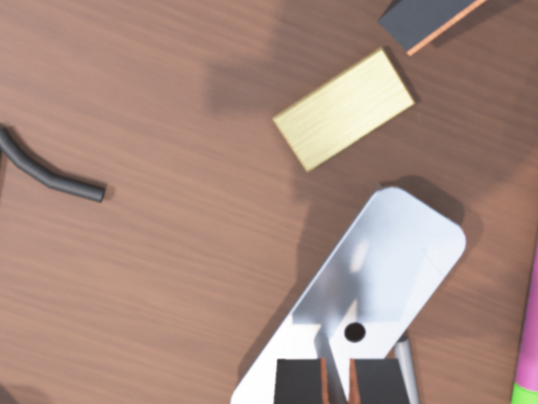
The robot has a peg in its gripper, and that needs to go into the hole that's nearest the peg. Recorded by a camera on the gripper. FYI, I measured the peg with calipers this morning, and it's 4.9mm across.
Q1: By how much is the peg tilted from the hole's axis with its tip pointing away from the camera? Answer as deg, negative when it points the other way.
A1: -1

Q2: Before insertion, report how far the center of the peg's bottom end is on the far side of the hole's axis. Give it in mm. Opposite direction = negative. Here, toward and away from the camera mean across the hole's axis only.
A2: 0.4

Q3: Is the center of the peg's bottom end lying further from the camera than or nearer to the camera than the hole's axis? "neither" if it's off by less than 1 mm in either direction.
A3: neither

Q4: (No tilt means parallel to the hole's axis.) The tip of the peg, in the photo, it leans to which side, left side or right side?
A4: left
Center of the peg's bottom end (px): [320, 341]
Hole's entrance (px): [354, 332]
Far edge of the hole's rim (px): [357, 342]
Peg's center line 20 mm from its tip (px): [329, 373]
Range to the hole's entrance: 21.9 cm
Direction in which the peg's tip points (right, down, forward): [-0.09, -0.26, 0.96]

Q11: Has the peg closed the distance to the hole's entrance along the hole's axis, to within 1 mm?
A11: Yes
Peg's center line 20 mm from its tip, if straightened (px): [326, 373]
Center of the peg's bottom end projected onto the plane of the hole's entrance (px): [320, 341]
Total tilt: 3 deg
